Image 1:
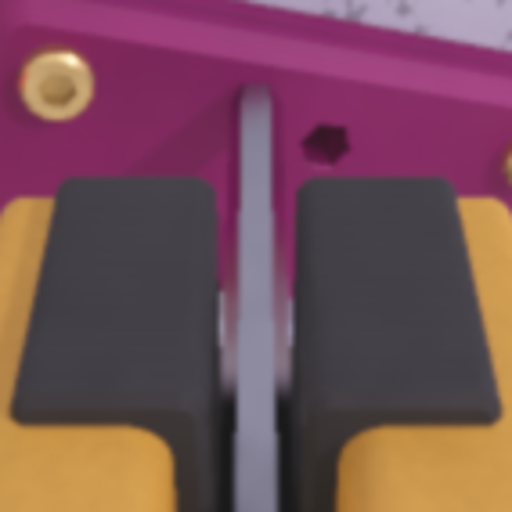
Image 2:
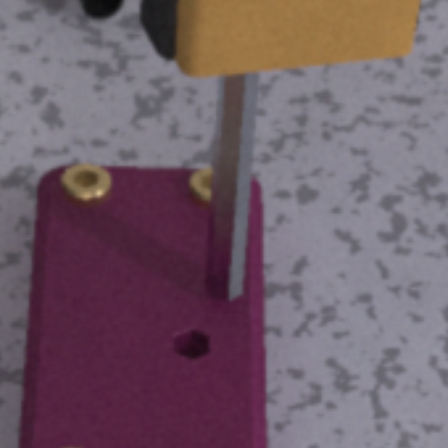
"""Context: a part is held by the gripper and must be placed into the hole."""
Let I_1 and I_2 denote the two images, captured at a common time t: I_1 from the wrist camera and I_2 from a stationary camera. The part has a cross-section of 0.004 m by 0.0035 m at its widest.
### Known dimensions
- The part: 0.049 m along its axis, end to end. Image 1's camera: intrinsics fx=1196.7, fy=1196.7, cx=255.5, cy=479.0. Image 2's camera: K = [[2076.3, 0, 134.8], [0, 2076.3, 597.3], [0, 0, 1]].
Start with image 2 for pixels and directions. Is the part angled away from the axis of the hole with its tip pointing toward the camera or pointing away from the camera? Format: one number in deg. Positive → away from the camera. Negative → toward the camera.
-11

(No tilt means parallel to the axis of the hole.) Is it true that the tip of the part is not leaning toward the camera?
No

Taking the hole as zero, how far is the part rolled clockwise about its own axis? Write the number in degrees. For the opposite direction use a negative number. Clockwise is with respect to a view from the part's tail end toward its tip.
-16

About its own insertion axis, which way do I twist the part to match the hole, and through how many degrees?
Clockwise, through 16 degrees.

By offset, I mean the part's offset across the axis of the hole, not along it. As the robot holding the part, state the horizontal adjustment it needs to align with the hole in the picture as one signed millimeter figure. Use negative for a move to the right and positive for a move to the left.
+2.9 mm

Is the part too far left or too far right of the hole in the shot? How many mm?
Right, 2.9 mm

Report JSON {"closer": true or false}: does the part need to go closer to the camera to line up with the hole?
{"closer": true}

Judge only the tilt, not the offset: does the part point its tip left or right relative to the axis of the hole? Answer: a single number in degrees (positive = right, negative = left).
0

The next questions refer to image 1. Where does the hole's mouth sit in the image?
(325,146)

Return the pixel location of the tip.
(256,101)

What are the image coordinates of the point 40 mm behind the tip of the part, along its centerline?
(256,465)

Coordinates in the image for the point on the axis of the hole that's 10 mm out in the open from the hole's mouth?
(353,220)

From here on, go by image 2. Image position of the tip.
(222,292)

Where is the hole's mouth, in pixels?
(192,343)

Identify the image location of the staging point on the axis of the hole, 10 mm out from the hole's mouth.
(195,274)

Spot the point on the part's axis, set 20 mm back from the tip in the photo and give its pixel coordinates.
(235,123)

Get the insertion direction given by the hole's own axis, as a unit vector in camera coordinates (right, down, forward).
[-0.01, 0.58, 0.81]

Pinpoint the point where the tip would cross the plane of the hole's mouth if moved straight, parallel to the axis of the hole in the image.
(222,295)

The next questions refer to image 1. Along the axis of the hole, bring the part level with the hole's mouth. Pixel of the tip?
(254,98)
